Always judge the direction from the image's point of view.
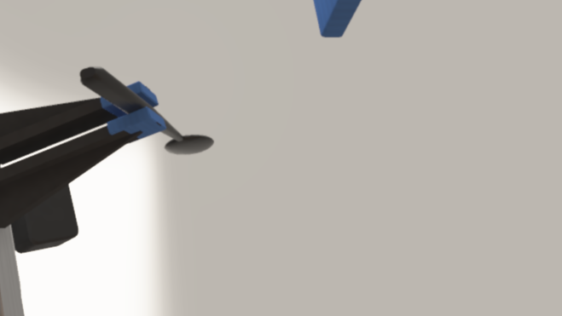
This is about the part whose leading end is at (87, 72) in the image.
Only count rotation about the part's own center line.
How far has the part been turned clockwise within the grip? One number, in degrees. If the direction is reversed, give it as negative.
7
